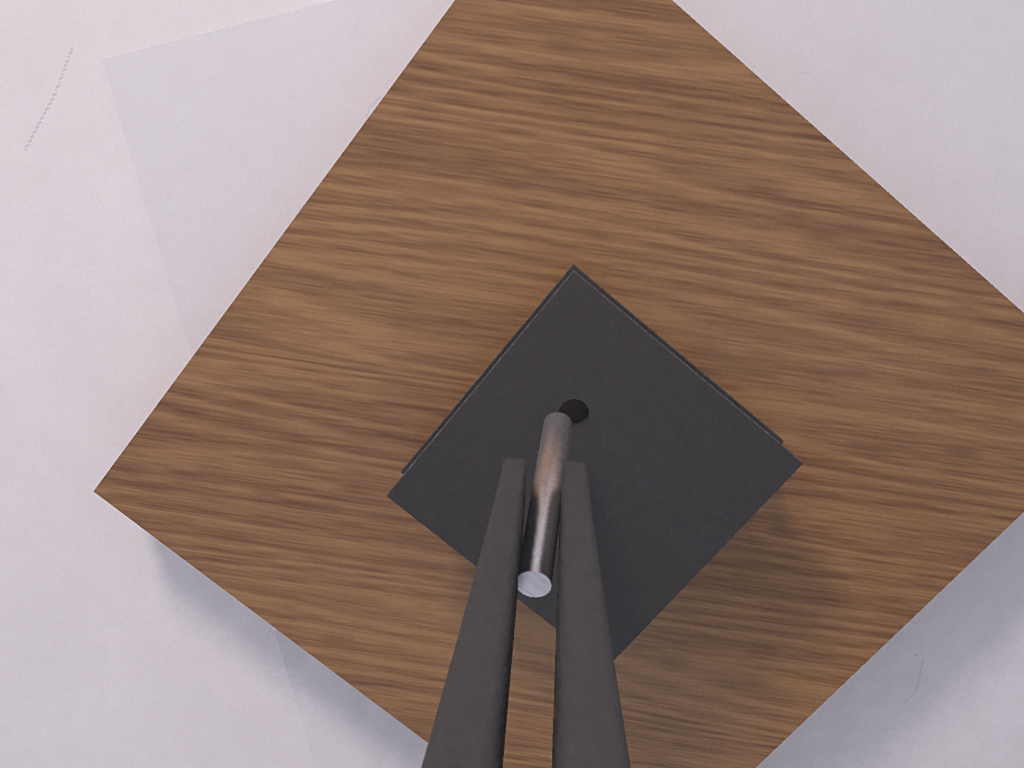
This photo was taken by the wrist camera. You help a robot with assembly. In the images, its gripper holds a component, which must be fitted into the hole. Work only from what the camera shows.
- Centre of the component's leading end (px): (557, 424)
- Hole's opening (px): (573, 413)
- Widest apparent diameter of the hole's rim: 31 px
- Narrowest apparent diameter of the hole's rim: 30 px
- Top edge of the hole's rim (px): (574, 399)
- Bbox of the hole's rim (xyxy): [558, 399, 589, 428]
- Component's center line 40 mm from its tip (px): (538, 554)
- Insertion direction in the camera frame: [0.06, -0.22, 0.97]
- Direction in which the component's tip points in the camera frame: [0.13, -0.55, 0.83]

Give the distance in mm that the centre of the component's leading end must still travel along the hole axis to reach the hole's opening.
Unclear from nearly end-on: about 2 to 23 mm. A side view would help.
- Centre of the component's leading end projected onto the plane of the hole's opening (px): (558, 416)
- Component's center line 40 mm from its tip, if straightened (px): (555, 484)

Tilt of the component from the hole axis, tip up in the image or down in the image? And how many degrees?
Up, 20°

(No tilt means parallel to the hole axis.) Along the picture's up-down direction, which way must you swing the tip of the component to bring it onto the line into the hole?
Downward
